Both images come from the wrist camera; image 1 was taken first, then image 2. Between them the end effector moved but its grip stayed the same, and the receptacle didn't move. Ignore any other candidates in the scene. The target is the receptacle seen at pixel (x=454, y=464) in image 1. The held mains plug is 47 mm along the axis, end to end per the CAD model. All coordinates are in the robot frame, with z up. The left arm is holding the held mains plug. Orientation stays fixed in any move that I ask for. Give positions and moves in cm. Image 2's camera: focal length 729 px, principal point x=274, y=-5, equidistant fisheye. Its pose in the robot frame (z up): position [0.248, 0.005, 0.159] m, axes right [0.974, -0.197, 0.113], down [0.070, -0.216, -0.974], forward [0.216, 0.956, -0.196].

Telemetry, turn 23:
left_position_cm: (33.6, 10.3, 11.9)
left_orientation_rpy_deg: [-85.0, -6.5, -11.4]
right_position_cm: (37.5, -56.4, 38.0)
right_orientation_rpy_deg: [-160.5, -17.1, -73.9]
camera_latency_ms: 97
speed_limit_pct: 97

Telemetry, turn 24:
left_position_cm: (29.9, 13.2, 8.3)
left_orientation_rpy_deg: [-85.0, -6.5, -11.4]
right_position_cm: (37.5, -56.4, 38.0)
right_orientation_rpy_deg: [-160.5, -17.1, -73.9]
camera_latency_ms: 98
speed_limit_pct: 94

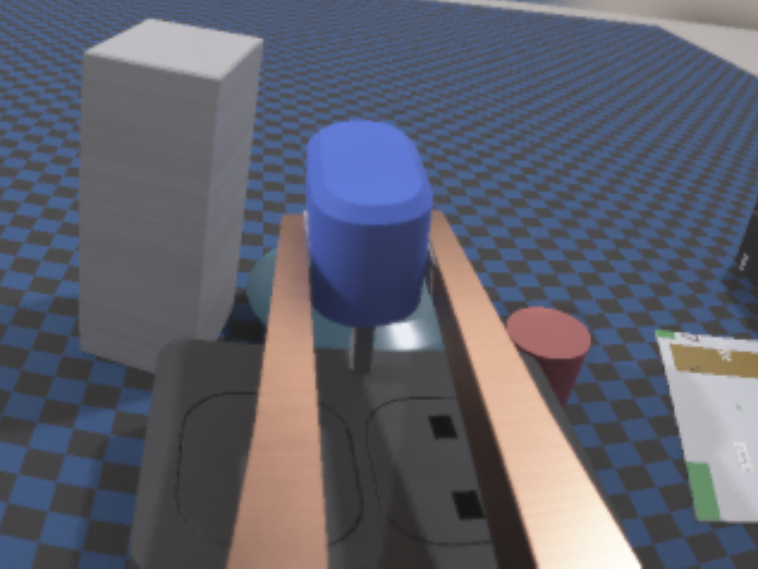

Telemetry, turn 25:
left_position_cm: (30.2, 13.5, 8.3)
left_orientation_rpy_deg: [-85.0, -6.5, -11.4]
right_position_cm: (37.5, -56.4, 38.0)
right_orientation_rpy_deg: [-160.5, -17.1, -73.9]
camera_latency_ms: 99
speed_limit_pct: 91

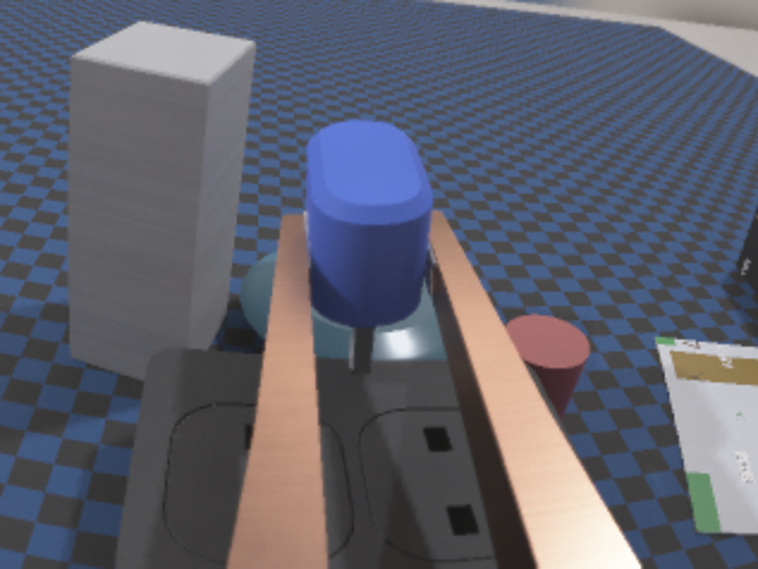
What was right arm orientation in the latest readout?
[-160.5, -17.1, -73.9]

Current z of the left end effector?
8.3 cm

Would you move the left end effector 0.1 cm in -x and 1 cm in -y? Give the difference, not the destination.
(-0.1, -1.0, 0.0)
